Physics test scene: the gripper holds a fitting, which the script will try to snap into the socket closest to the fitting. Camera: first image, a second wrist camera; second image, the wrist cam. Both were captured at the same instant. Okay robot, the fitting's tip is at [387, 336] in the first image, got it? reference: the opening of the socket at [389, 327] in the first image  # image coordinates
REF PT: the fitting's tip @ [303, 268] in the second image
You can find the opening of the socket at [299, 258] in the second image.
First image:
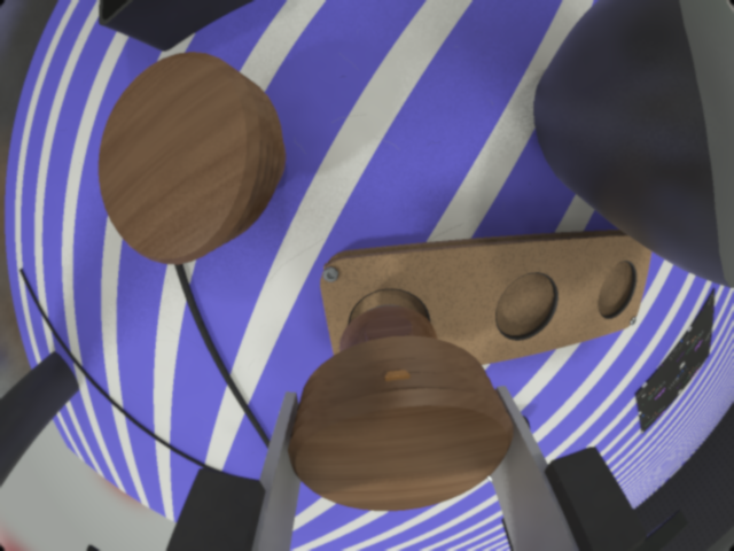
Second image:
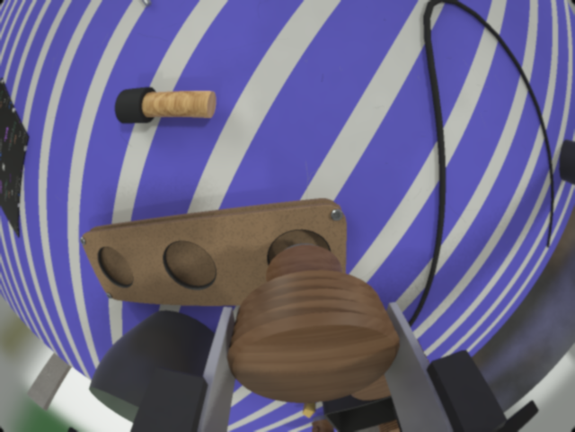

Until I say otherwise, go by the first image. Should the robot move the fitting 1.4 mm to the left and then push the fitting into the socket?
Not yet. That move goes the wrong way. Shift the fitting 1.4 mm to the right. Then slide it straight in.
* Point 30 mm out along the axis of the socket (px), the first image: [395, 371]
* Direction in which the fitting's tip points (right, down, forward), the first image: [-0.01, -0.35, 0.94]
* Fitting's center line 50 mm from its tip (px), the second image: [312, 347]
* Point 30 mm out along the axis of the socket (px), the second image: [303, 295]
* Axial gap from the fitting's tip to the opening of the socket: 8.4 mm
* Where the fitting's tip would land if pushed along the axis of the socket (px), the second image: [302, 259]
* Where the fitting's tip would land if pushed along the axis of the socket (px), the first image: [386, 326]

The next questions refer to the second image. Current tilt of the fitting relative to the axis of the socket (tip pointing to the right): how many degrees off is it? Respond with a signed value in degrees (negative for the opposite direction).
1

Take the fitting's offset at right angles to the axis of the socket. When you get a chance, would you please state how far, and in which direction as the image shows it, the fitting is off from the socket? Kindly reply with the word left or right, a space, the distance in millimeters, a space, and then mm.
right 1.4 mm

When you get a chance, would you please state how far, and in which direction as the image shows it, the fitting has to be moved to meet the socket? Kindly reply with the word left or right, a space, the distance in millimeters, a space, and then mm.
left 1.4 mm
